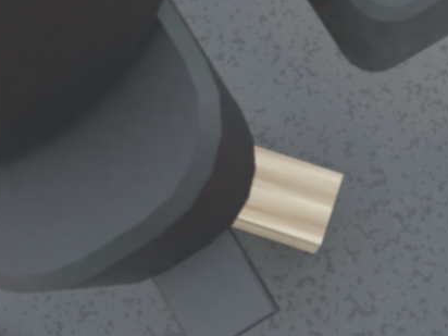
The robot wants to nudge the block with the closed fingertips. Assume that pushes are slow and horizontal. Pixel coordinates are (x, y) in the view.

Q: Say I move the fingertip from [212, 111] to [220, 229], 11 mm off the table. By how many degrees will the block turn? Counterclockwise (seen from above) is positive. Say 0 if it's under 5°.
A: 20
